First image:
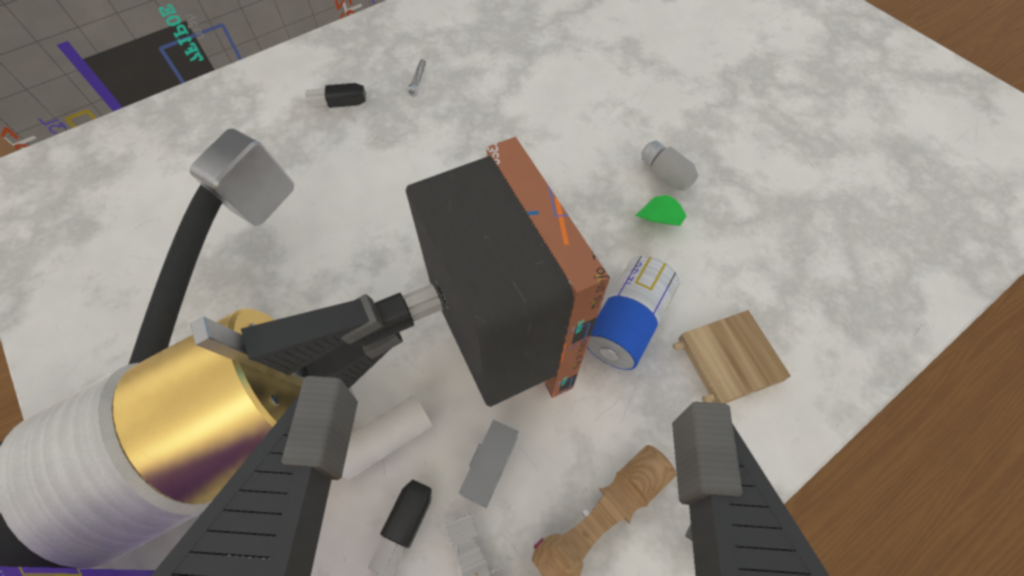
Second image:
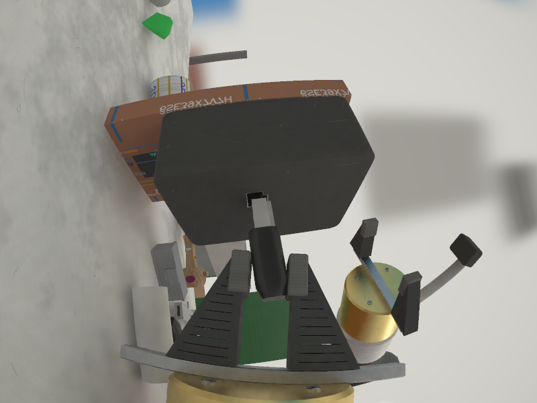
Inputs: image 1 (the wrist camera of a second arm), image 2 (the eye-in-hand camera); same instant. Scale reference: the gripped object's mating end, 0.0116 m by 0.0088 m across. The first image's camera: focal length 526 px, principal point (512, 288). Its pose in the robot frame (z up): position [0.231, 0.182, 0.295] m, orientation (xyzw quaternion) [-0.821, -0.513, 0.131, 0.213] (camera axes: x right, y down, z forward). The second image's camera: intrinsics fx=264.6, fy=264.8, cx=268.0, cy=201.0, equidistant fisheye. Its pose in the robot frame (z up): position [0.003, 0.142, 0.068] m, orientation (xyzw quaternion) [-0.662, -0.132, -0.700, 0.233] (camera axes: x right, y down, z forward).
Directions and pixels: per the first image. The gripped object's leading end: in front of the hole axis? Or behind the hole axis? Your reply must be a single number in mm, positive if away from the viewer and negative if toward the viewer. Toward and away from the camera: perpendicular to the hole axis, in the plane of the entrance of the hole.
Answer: -1.7
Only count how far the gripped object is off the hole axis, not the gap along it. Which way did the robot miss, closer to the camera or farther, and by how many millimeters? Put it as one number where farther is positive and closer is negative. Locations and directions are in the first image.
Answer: -1.7 mm
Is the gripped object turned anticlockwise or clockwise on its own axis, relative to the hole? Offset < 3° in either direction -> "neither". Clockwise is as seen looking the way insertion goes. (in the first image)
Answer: neither
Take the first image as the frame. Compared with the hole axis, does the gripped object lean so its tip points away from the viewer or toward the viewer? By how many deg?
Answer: 0°
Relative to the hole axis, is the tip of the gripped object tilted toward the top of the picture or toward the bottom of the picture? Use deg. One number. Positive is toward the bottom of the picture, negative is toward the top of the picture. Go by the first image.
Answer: 0
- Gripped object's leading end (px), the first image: (437, 296)
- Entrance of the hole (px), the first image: (441, 294)
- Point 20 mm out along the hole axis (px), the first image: (402, 310)
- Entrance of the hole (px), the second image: (255, 199)
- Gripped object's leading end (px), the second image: (258, 204)
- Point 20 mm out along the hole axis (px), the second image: (261, 238)
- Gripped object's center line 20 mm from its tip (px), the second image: (265, 244)
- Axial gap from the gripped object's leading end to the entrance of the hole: 2.4 mm
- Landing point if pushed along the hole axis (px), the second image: (258, 200)
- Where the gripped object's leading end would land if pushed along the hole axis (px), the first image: (442, 294)
